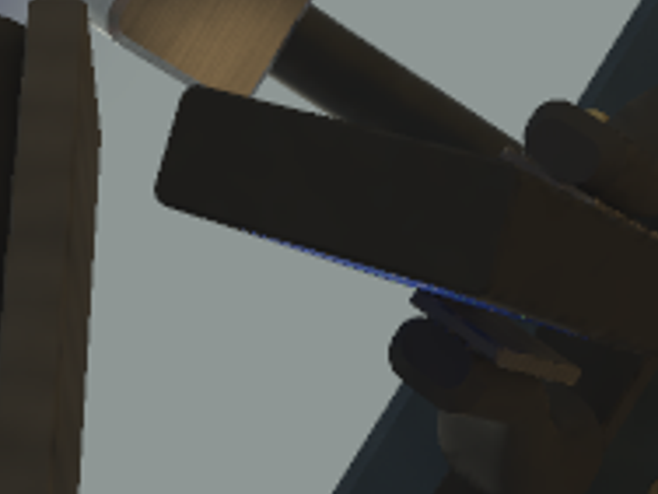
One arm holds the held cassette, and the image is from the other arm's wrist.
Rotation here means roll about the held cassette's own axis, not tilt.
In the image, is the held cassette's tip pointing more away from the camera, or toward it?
toward
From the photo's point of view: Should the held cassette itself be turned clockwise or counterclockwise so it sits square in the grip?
clockwise
